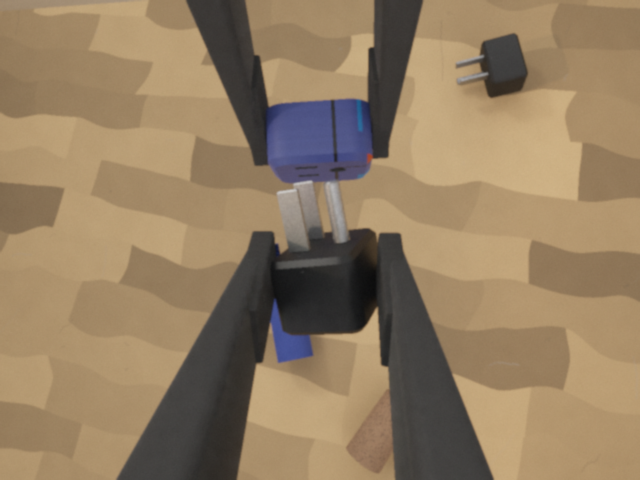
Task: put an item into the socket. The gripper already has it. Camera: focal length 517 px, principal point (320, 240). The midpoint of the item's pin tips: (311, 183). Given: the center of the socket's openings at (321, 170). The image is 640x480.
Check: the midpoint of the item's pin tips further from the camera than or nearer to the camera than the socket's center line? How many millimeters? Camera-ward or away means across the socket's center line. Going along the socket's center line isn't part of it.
nearer, 36.6 mm
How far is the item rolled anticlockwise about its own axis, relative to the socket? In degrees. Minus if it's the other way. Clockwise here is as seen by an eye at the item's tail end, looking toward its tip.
19
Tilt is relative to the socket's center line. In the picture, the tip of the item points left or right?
left
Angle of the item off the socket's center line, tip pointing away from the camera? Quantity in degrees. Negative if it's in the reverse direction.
-19
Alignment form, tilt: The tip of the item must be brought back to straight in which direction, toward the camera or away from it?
The tip must be brought back 19° away from the camera.
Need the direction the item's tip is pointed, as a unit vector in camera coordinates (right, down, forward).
[-0.19, -0.95, -0.23]
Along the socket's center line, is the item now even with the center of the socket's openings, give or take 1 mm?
no
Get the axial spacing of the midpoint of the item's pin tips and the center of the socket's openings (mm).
12.0 mm
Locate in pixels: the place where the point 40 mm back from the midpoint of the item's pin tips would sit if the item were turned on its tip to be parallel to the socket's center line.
(318, 323)
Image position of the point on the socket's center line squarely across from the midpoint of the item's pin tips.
(323, 203)
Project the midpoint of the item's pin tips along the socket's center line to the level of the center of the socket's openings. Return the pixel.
(309, 143)
